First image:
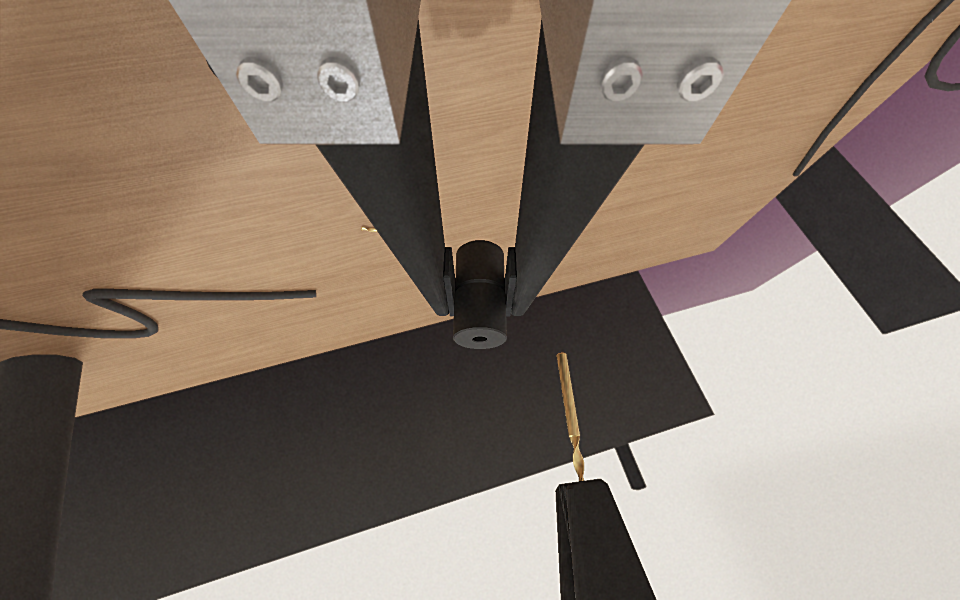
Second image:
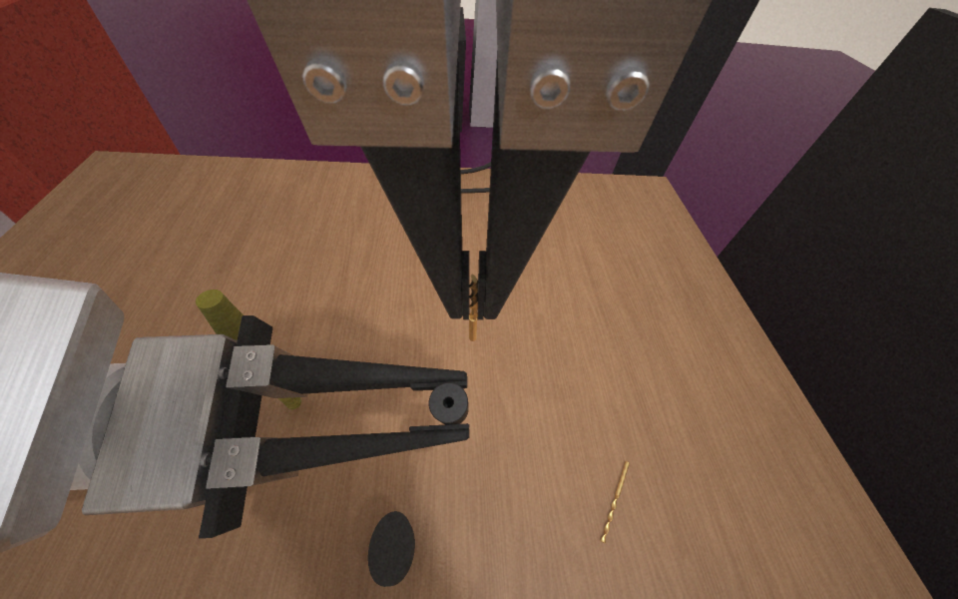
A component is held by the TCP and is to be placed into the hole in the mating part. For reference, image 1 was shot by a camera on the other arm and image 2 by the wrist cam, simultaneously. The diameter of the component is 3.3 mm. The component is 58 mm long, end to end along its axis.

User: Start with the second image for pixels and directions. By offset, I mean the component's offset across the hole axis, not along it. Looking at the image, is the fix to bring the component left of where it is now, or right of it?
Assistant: The fix is to bring it left.
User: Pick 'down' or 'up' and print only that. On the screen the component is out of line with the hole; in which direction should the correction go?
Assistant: down
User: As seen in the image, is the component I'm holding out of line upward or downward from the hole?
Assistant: upward
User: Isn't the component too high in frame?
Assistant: Yes
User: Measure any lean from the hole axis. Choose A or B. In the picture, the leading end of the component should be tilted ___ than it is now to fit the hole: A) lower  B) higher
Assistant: B
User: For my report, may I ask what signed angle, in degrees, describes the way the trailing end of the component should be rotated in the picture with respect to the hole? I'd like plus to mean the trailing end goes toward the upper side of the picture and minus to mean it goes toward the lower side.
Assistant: -2.6°
